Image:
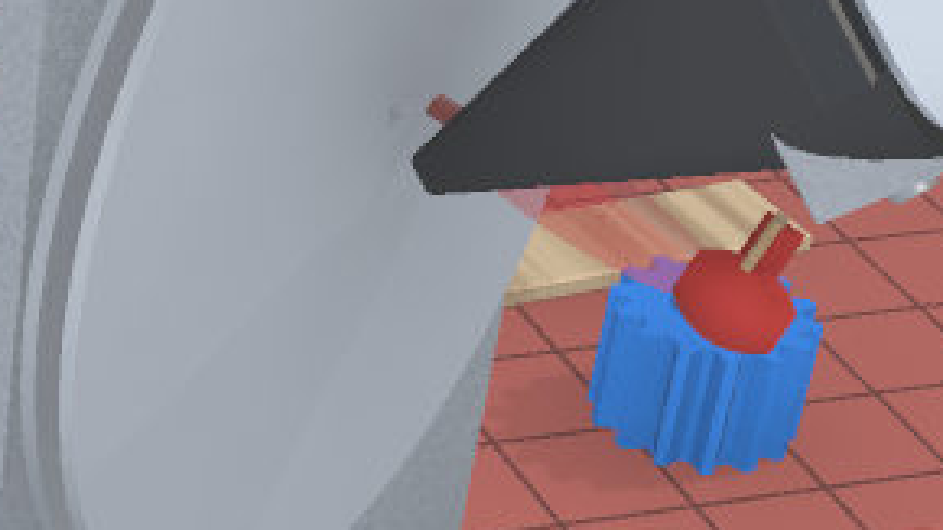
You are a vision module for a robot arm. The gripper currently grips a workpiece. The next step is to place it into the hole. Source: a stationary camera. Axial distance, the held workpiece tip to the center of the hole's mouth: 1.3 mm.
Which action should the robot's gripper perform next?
Tilt the workpiece's back end 13° up in the image and 16° toward the camera, pivoting on its leading end. Roll it 17° counterclockwise, as seen from its back end. Move the workpiece 2.2 mm down in the image and 4.9 mm toward the camera. Then slide it straight in.

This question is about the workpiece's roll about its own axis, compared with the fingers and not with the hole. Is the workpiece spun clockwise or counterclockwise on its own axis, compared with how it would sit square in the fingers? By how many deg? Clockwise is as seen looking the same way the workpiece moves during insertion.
Hard to tell from this view: probably between 45° clockwise and 4° clockwise. I'd look again from closer, or from another side.
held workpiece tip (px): [433, 102]
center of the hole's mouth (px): [399, 111]
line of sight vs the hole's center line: 67°
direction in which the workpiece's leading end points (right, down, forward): [-0.81, -0.57, 0.15]
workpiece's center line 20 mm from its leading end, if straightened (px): [595, 162]
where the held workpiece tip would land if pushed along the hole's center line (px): [423, 98]
